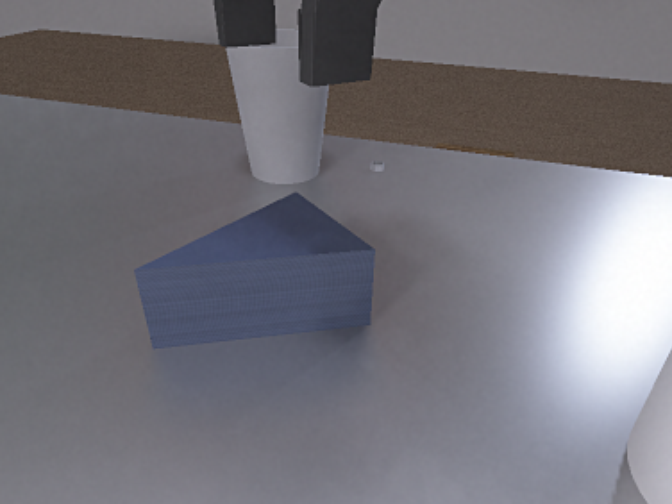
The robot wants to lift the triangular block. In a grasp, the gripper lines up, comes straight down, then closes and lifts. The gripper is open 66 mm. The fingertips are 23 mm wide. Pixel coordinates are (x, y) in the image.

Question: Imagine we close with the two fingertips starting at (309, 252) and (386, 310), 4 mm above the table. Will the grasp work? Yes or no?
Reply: No
